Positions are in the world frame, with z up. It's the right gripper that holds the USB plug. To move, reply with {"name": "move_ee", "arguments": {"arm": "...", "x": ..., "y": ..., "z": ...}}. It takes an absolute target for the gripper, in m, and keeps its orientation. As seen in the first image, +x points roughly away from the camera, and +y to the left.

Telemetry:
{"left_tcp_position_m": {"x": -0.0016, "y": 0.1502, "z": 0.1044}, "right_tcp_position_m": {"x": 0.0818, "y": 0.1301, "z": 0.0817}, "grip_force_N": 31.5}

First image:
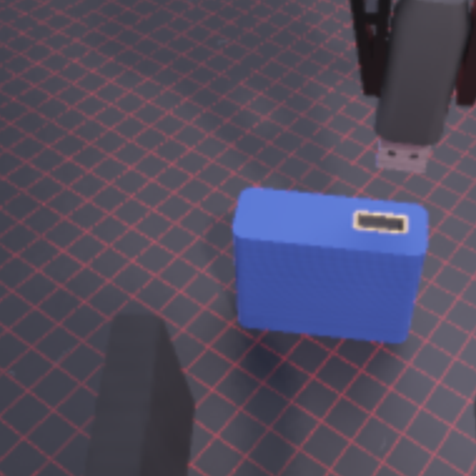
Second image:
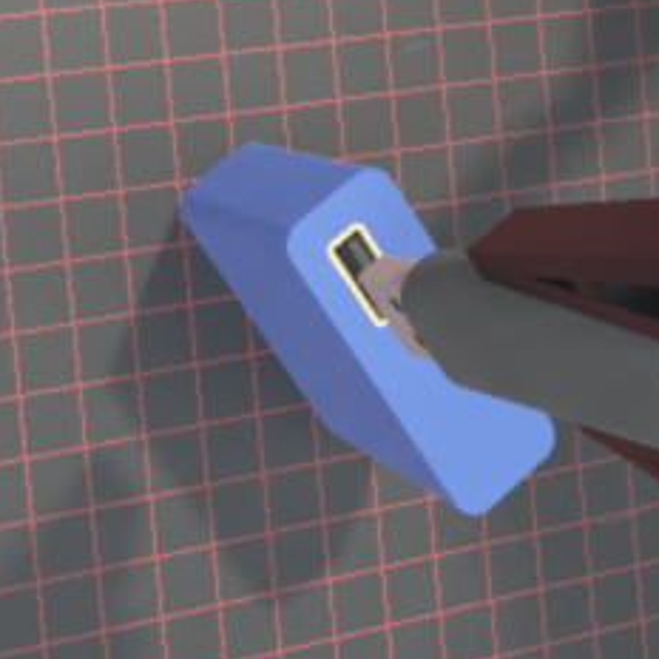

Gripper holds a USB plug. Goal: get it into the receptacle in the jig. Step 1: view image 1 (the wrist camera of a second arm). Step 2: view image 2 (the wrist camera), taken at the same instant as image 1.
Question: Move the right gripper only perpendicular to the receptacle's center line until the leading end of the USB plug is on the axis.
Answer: {"name": "move_ee", "arguments": {"arm": "right", "x": 0.0774, "y": 0.1334, "z": 0.0817}}
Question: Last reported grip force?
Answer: 31.5 N
